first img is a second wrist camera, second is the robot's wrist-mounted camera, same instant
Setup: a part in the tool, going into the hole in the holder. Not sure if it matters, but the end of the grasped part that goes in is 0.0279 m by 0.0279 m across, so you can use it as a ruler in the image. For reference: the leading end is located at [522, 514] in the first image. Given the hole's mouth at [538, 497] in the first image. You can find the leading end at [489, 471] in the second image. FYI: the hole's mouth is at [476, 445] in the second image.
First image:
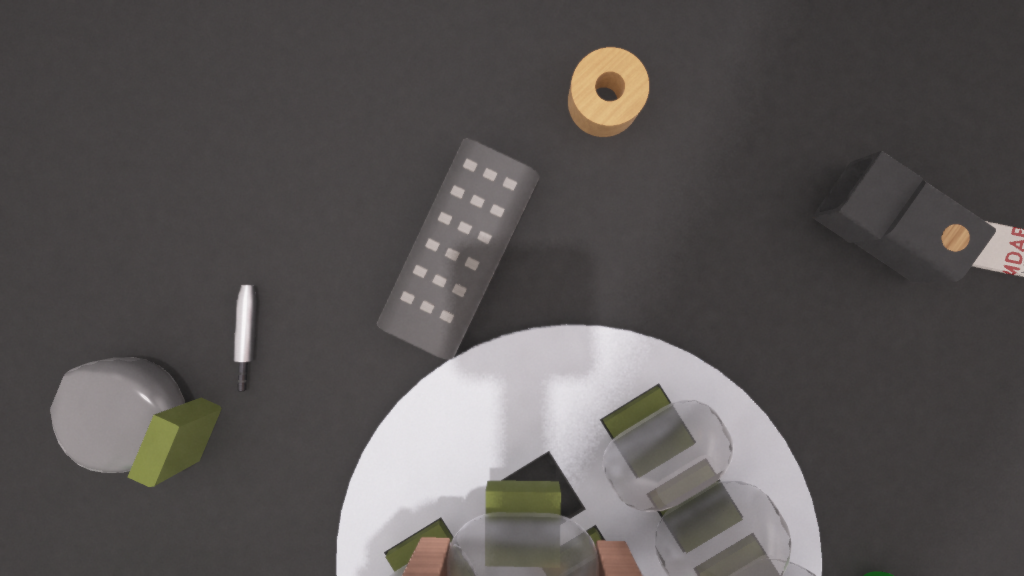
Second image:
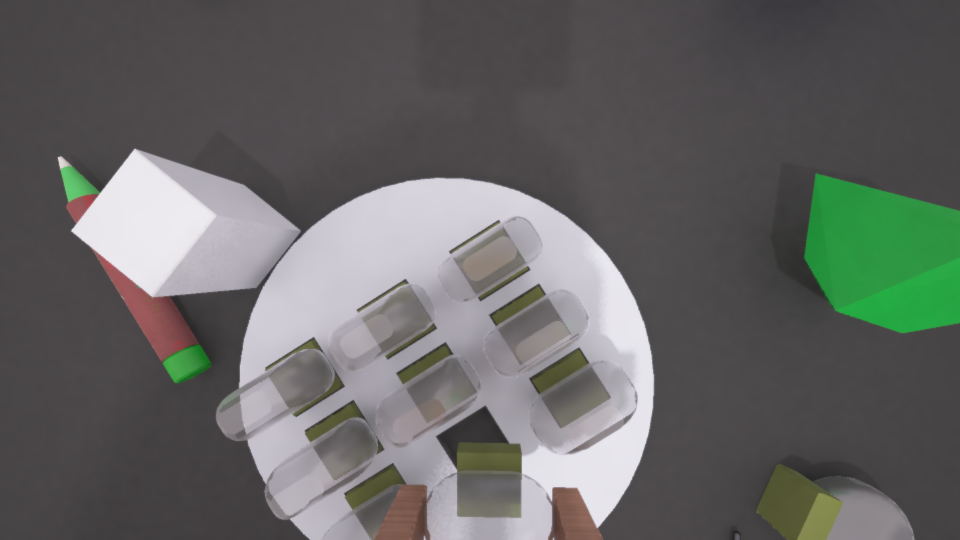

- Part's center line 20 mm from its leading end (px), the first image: [522, 542]
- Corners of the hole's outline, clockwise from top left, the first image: [493, 487], [548, 453], [582, 508], [528, 541]
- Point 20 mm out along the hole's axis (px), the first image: [539, 521]
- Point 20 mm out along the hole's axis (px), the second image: [475, 465]
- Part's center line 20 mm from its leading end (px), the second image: [489, 497]
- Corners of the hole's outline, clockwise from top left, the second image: [438, 436], [485, 407], [514, 454], [467, 483]
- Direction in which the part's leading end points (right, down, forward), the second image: [0.03, -0.01, 1.00]
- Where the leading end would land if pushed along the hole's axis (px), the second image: [489, 451]
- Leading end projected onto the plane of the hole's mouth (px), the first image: [523, 491]

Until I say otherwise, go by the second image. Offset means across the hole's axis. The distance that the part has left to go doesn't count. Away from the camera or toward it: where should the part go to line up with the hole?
Toward it

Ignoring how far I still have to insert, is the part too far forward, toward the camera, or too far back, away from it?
It's too far back.

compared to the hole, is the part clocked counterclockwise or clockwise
clockwise

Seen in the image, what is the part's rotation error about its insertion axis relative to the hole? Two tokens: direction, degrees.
clockwise 32

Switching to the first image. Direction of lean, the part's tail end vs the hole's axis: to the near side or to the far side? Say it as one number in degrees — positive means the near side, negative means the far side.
0

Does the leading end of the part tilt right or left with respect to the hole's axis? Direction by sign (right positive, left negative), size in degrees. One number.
0

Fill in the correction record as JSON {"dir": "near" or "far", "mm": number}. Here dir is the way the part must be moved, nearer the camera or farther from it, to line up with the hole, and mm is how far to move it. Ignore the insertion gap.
{"dir": "far", "mm": 3}
